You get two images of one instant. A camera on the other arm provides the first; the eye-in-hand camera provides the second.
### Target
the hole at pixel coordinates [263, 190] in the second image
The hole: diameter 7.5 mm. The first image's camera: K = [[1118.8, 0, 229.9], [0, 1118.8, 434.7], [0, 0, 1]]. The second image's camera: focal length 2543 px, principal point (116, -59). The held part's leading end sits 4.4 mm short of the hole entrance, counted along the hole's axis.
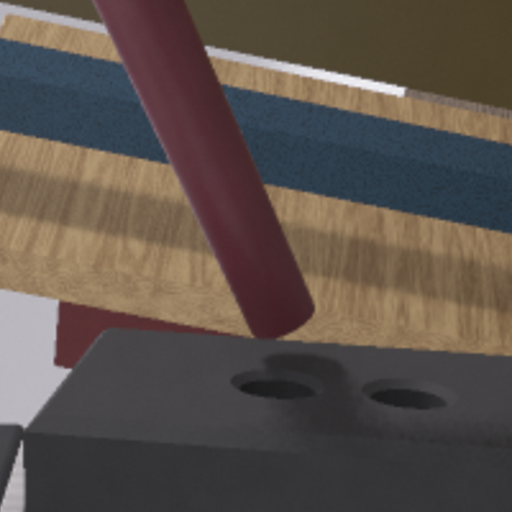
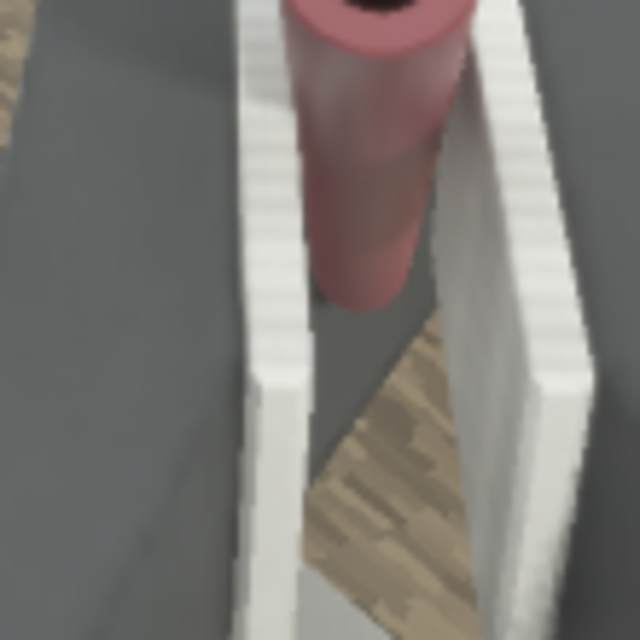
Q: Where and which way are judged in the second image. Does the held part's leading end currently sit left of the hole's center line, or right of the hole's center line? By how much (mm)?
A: Right, 6.7 mm
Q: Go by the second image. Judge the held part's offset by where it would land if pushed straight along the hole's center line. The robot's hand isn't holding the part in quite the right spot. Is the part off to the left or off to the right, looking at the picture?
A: It's off to the right.
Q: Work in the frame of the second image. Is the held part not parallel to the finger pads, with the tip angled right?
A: Yes
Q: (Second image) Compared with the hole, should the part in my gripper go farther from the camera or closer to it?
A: It should go closer to the camera.
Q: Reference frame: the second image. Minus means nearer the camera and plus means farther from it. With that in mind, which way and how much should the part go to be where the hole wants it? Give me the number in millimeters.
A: -4.7 mm
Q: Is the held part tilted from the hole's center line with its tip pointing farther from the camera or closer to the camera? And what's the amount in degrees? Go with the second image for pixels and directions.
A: Farther, 30 degrees
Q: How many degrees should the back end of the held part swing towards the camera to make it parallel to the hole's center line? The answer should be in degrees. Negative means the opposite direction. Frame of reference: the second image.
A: -30
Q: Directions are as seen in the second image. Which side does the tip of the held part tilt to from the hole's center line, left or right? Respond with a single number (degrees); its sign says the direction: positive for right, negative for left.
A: 0
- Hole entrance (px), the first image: (277, 383)
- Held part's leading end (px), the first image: (282, 317)
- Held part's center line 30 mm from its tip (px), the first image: (158, 44)
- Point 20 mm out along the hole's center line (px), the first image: (290, 173)
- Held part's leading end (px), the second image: (360, 263)
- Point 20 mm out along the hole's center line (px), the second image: (268, 302)
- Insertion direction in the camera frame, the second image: [0.04, -0.29, 0.96]
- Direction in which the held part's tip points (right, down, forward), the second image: [0.09, 0.22, 0.97]
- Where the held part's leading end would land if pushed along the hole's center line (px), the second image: (356, 239)
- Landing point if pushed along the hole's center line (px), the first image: (279, 359)
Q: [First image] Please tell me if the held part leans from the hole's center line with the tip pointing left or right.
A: Right
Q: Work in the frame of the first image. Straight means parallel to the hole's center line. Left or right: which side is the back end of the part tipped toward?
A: Left
